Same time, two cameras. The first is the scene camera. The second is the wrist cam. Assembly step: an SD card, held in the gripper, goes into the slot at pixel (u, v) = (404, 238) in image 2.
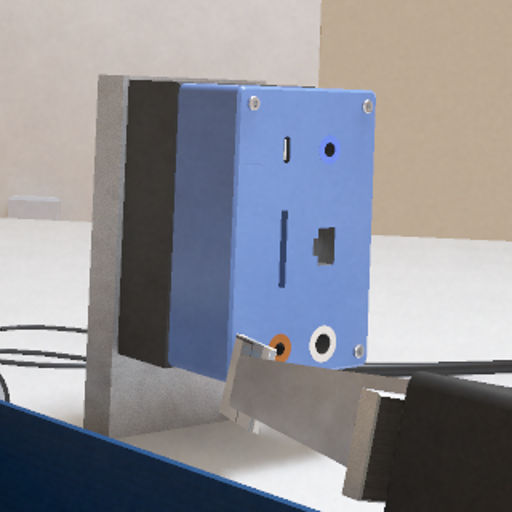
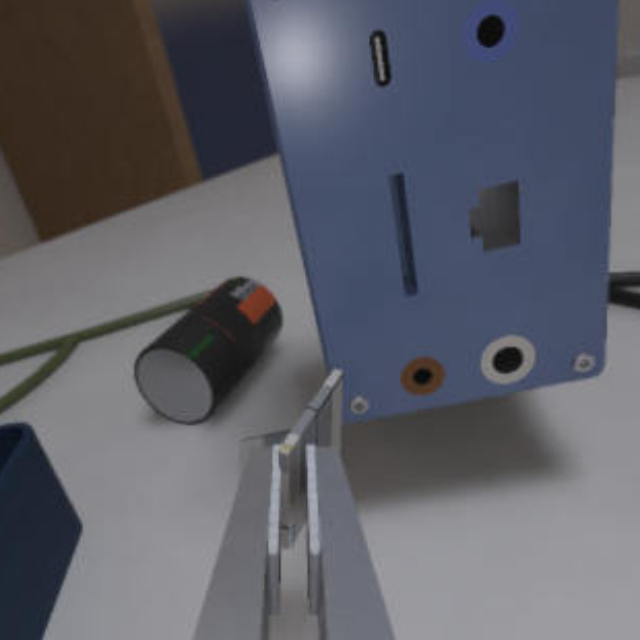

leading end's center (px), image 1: (230, 373)
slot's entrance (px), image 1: (283, 249)
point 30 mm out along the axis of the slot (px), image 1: (348, 260)
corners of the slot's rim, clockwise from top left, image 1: (281, 210), (287, 210), (285, 287), (278, 288)
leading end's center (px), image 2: (337, 415)
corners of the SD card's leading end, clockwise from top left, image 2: (334, 368), (343, 370), (340, 457), (331, 455)
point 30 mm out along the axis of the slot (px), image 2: (435, 290)
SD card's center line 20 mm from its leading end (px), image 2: (306, 466)
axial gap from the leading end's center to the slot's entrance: 1 mm
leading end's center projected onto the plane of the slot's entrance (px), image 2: (337, 413)
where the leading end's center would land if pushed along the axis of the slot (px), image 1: (229, 372)
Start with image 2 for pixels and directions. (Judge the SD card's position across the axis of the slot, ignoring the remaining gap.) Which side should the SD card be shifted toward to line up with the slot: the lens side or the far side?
the lens side
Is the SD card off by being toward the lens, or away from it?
Away from the lens, 35 mm.
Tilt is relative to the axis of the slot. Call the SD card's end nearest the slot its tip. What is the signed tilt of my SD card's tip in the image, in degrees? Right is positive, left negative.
21°
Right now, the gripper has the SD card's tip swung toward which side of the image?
Right
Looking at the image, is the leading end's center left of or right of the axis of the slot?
left
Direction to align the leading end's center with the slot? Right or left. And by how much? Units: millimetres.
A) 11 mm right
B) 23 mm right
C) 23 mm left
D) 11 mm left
B
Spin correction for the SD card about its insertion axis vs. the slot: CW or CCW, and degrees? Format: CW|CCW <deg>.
CCW 13
